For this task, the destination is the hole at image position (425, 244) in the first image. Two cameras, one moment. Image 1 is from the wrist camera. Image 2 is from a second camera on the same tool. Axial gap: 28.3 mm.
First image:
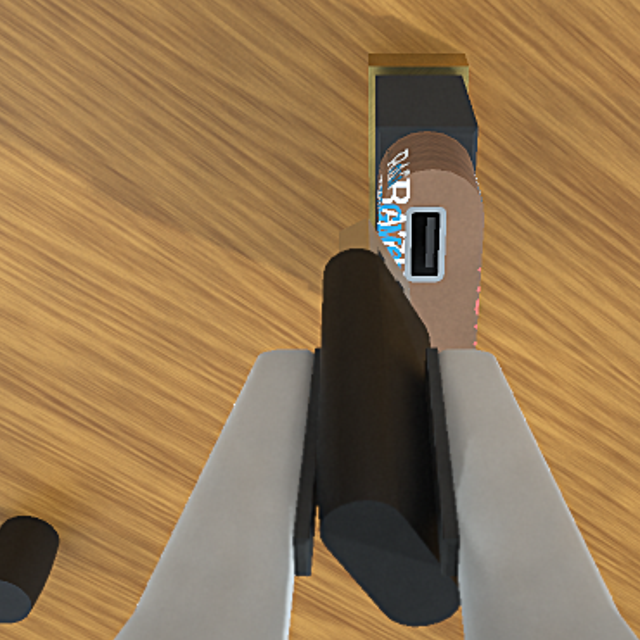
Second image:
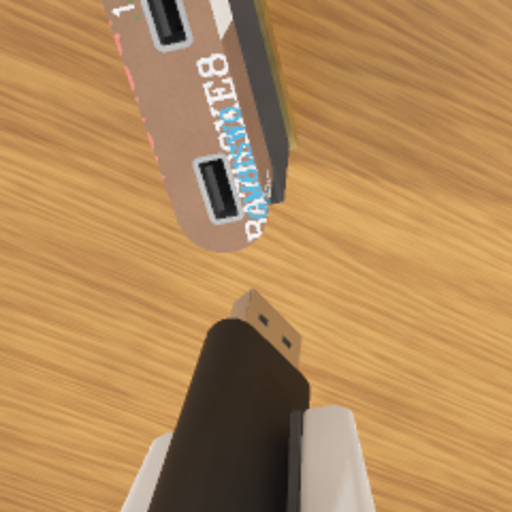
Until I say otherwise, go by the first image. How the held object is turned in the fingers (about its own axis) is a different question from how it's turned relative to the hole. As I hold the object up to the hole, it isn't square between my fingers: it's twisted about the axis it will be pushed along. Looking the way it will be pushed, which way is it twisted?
Counterclockwise
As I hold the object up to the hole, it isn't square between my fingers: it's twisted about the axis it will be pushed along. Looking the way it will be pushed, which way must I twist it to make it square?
Clockwise
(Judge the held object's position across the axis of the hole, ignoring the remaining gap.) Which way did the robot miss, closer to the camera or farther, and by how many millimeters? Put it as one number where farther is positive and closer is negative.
-12.7 mm
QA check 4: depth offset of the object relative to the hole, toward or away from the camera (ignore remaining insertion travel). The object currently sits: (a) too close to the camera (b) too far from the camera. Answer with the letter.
a
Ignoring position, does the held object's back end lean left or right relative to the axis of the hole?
right
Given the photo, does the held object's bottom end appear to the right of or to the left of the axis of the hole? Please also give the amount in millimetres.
7.8 mm left
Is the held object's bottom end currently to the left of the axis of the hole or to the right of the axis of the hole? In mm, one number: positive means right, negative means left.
-7.8
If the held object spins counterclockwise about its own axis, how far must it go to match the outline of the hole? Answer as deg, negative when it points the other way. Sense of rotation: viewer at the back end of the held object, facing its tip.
-29
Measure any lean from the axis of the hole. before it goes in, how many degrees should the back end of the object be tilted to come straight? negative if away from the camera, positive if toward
+3°
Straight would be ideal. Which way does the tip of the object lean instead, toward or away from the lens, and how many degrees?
Toward the lens, 3°
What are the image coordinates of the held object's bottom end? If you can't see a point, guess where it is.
(374, 257)
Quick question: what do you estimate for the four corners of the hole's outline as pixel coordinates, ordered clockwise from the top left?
(412, 212), (440, 212), (437, 276), (410, 276)
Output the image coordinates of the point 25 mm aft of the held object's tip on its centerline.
(381, 369)
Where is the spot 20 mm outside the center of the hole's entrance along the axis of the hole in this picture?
(431, 303)
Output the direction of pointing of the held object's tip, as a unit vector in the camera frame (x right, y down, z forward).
[-0.03, -0.53, 0.85]
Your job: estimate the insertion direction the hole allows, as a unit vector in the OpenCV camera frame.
[0.00, -0.49, 0.87]
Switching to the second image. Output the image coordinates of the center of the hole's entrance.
(218, 189)
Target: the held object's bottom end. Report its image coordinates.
(268, 319)
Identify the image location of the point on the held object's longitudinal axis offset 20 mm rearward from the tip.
(252, 398)
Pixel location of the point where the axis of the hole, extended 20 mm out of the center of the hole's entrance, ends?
(203, 239)
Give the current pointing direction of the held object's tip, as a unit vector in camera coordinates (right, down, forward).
[0.05, -0.41, 0.91]
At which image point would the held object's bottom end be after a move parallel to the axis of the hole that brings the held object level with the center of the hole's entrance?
(277, 235)
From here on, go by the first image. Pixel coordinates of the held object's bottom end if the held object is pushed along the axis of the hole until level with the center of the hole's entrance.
(374, 179)
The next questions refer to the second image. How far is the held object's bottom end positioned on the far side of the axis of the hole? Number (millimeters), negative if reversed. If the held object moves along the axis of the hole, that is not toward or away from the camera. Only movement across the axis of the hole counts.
7.4
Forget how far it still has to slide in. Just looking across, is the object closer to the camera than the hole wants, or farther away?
farther away
